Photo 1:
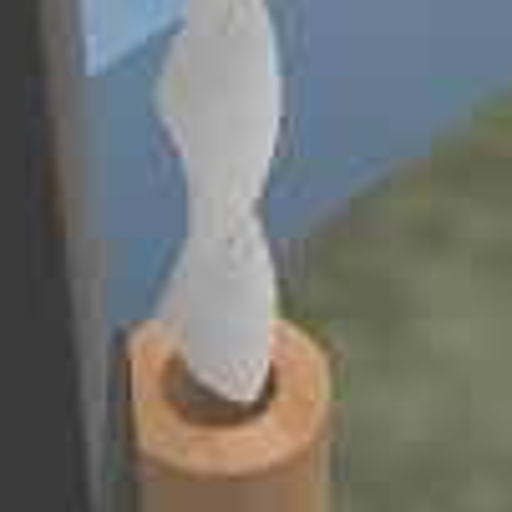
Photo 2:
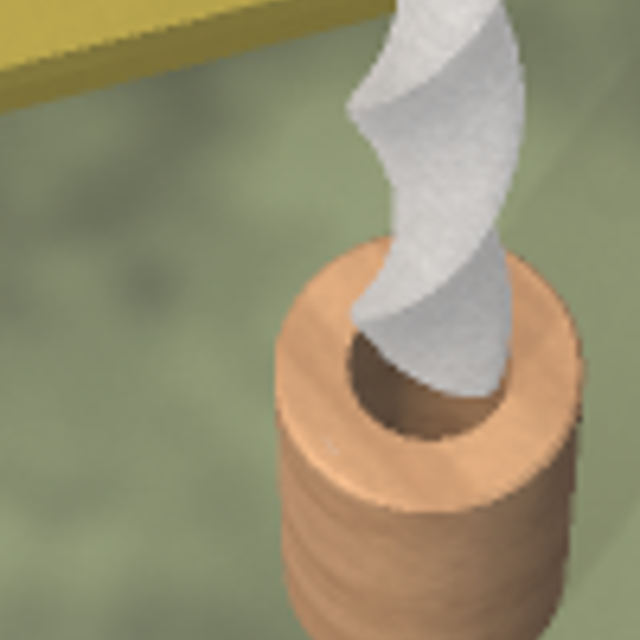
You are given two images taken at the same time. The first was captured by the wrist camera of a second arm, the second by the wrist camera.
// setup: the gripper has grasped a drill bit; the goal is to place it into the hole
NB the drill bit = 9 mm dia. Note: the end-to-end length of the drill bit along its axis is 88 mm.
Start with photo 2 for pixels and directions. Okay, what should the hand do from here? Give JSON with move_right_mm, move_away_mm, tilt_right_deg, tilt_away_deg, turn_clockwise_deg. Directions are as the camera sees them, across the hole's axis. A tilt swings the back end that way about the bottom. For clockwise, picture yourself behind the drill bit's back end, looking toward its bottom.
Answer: {"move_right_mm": 0.0, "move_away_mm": 0.0, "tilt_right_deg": 0, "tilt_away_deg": 0, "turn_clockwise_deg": 0}

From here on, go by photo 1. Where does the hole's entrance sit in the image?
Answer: (218, 383)

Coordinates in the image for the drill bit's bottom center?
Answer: (218, 366)

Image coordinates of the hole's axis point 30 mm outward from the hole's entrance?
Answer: (217, 103)

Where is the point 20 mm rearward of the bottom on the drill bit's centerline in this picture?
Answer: (217, 183)

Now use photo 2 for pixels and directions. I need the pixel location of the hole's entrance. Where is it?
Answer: (429, 364)

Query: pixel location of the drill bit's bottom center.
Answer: (430, 348)

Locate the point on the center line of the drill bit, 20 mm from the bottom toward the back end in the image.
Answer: (433, 174)

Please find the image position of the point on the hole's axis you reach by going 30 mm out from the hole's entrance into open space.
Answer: (435, 96)

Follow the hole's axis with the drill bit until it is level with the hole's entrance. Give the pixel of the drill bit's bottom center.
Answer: (429, 364)

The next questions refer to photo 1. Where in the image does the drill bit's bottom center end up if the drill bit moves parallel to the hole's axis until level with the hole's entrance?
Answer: (218, 383)
